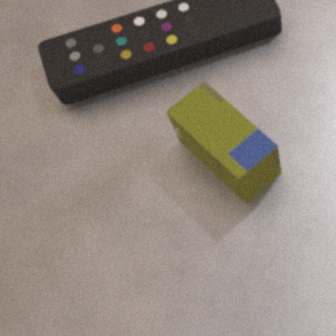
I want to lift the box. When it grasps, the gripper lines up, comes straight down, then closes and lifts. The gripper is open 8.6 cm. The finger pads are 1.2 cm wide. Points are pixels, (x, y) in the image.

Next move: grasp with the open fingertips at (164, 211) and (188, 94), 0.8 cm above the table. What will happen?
A finger catches its edge, and pushes it aside.
